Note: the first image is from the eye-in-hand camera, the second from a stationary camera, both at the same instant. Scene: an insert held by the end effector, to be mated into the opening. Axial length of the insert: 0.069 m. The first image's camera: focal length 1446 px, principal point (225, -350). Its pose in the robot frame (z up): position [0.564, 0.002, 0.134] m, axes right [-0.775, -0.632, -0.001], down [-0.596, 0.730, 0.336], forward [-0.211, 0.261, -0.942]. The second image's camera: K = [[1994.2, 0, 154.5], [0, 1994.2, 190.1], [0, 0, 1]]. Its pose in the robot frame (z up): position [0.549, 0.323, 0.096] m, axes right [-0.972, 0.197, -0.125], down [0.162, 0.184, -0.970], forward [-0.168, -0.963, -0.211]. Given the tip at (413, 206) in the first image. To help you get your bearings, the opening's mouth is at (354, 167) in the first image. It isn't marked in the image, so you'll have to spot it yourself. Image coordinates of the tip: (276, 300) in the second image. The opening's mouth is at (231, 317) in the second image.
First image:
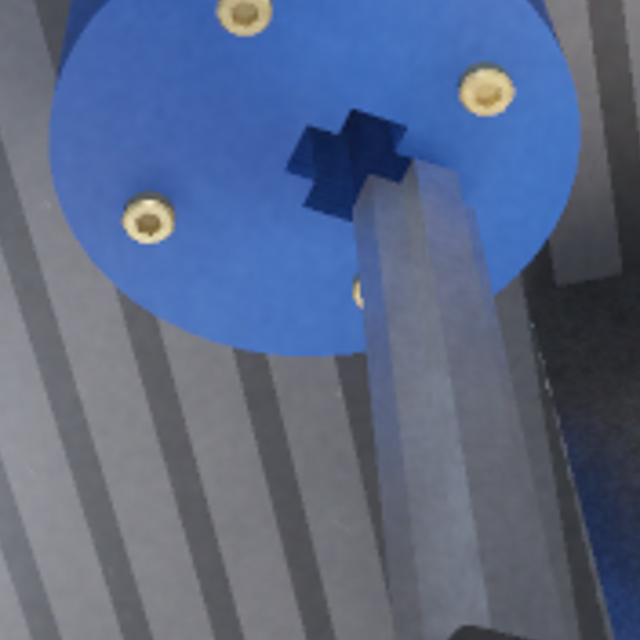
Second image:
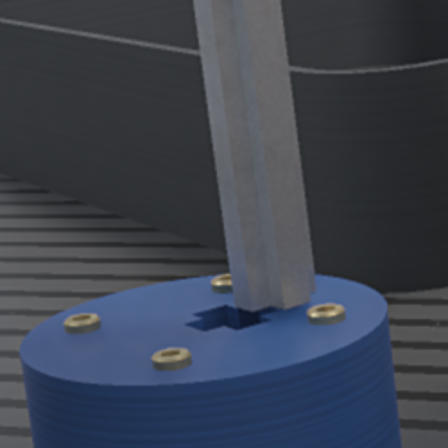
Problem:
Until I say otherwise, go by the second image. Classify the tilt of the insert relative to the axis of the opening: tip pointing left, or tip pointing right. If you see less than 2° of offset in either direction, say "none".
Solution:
none
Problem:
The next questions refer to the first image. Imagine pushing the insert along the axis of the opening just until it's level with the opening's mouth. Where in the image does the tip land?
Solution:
(411, 198)
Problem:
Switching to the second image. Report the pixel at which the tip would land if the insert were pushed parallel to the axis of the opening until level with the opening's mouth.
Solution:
(276, 307)
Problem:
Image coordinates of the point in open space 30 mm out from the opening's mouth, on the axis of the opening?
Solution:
(205, 102)
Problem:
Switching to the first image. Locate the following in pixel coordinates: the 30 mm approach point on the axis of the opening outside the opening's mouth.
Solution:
(387, 434)
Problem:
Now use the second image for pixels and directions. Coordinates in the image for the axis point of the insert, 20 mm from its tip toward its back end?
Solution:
(257, 159)
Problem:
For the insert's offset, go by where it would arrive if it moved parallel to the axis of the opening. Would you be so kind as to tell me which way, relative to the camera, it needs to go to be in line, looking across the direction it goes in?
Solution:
Toward the camera
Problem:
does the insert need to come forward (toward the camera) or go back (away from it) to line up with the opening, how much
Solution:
forward, 2.1 mm
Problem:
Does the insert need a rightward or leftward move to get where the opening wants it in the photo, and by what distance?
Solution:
Leftward, 6.4 mm
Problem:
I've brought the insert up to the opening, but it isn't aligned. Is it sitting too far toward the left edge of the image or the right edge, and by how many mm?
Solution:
The right edge, 6.4 mm
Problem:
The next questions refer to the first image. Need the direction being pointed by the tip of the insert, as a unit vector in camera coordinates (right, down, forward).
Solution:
[0.01, -0.33, 0.94]
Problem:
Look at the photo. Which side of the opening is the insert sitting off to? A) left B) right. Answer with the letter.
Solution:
B
